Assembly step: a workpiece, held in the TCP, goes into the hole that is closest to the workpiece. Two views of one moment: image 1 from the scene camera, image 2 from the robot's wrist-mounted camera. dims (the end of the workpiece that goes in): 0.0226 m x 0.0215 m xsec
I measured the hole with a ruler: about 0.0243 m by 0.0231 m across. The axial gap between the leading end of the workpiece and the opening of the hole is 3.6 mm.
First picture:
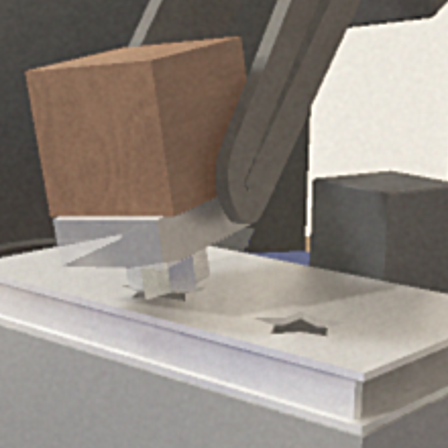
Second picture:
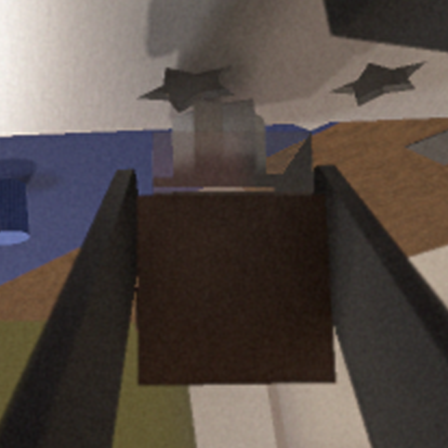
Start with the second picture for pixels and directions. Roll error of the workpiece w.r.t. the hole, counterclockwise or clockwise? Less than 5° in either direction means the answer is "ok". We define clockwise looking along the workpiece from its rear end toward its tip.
Counterclockwise
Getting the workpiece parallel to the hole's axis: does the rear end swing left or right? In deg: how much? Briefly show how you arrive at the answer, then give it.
Tip at (219, 112)
50 mm back along its center line: (225, 323)
If it were straight, that would be at (253, 318)
The difference has a component of 28.5 px left
At about 4.49 px/mm, that's 28.5 / 4.49 = 6.3 mm
Its rear end leans asin(6.3 / 50) = 7° that way, so its tip points right
Answer: Right, 7°
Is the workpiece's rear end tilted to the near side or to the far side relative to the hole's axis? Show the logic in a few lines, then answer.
If it were straight, the workpiece would be seen about 65° from end-on
It's seen about 71° from end-on
Its rear end leans 71 - 65 = 6° to the far side, so its tip points to the near side
Answer: Far side
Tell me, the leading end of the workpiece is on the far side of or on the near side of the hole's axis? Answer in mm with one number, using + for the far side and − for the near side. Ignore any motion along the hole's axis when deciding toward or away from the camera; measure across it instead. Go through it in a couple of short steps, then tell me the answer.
The second picture: tip at (219, 112), hole at (189, 88)
The first picture: tip at (170, 286), hole at (162, 290)
Let g be the gap along the axis, d the offset away from the second picture's camera, and s the offset to the right in the second picture
s ≈ 6.2 mm
In the second picture it looks 6.5 mm out along the axis: 0.89 g + 0.45 d - 0.01 s = 6.5
In the first picture it looks 1.1 mm out along the axis: 0.97 g - 0.22 d - 0.11 s = 1.1
Solving: g = 3.6 mm, d = 7.6 mm
Answer: +7.6
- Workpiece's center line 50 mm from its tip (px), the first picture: (142, 103)
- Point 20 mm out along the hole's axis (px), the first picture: (162, 220)
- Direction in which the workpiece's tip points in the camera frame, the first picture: [0.14, 0.96, 0.24]
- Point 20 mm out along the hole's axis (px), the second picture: (201, 169)
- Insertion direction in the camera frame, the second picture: [-0.13, -0.95, 0.29]
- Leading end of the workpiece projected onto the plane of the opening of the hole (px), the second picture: (217, 98)
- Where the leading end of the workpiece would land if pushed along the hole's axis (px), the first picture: (170, 299)
